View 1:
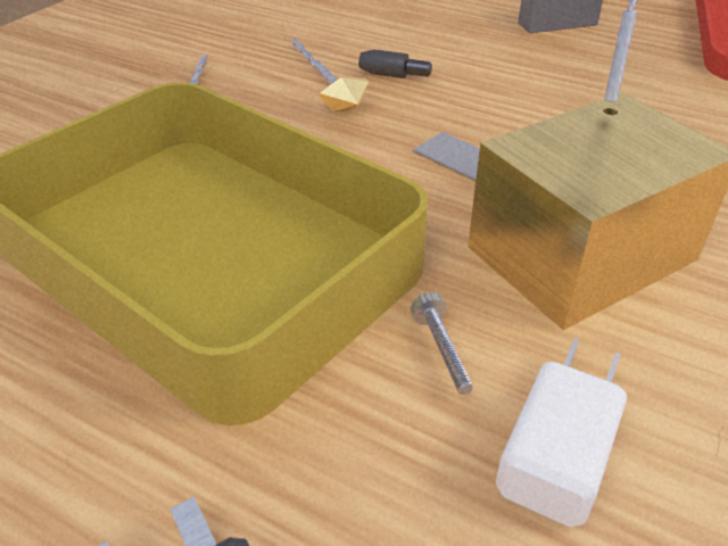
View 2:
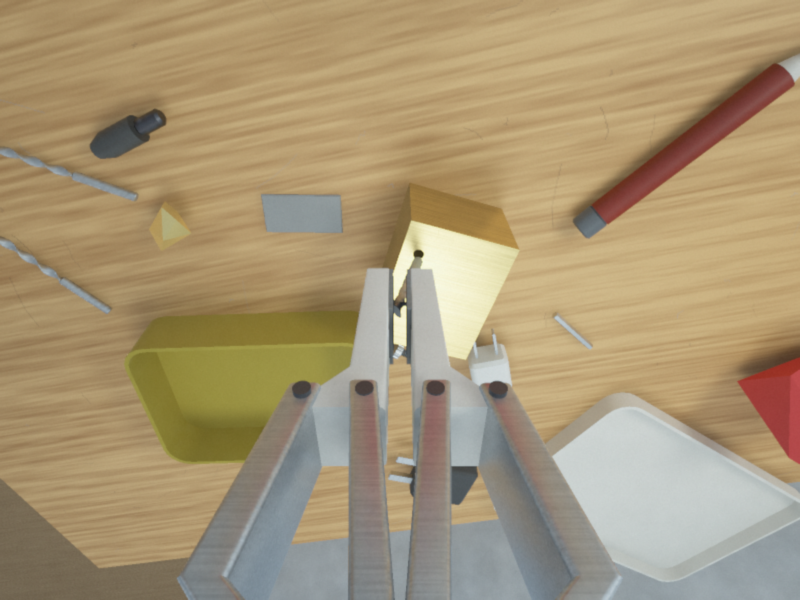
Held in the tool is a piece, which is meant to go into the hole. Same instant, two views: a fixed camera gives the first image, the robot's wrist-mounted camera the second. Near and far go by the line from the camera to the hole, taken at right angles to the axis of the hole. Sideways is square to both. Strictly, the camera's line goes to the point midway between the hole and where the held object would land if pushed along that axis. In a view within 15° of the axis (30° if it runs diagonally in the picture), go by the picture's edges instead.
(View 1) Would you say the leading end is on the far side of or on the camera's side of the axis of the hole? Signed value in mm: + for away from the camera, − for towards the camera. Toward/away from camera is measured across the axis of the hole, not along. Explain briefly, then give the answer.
View 1: leading end at (610, 101), hole at (610, 111)
View 2: leading end at (417, 261), hole at (418, 254)
Let g be the gap along the axis, d the offset away from view 1's camera, and s the offset to the right in view 1
s ≈ -0.9 mm
In view 1 it looks 3.6 mm out along the axis: 0.89 g + 0.45 d = 3.6
In view 2 it looks 3.3 mm out along the axis: 0.49 g - 0.84 d - 0.24 s = 3.3
Solving: g = 4.6 mm, d = -1.0 mm
So: -1.0
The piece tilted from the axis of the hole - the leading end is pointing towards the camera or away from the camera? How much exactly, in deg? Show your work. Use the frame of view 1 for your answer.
If it were straight, the piece would be seen about 64° from end-on
It's seen about 82° from end-on
Its back end leans 82 - 64 = 18° away from the camera, so its leading end points towards the camera
So: towards, 18°
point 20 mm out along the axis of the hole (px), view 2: (420, 276)
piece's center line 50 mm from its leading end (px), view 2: (404, 294)
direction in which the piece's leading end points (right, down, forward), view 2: [0.13, -0.31, 0.94]
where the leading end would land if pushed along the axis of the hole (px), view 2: (417, 256)
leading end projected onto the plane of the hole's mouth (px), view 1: (607, 112)
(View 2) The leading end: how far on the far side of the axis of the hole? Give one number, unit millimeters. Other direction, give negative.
1.2
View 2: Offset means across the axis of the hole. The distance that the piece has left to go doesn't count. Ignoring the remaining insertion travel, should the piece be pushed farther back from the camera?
No.
